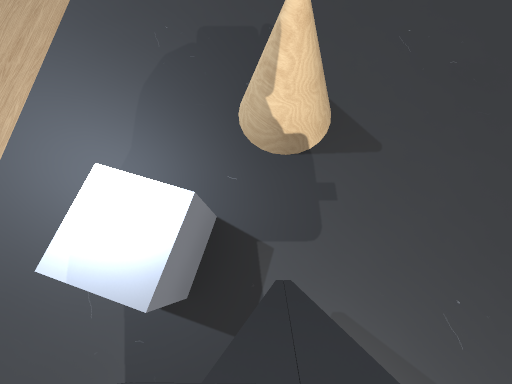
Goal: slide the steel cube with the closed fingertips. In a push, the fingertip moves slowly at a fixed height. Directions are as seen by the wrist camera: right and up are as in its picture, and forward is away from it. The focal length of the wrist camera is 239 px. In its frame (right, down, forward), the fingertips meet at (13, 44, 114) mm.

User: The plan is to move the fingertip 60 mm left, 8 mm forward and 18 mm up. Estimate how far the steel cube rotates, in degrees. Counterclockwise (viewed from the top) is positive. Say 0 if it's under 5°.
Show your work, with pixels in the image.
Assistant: The push goes from (283, 285) to (163, 244).
In the image, it goes mostly left.
The center of mass is at (146, 237). Projected to the push's height, it's at (128, 233).
The push's line passes through the center of mass.
Pushing left, through the center of mass, slides it with almost no turn.
Answer: 0

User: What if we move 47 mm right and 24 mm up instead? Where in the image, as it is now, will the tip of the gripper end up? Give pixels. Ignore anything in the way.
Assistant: (382, 235)

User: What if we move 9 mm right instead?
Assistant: (301, 285)

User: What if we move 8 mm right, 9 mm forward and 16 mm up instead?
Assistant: (296, 246)

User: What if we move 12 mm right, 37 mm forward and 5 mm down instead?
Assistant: (295, 269)

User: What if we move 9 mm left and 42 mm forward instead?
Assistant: (261, 260)

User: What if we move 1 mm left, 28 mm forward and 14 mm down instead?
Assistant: (275, 290)
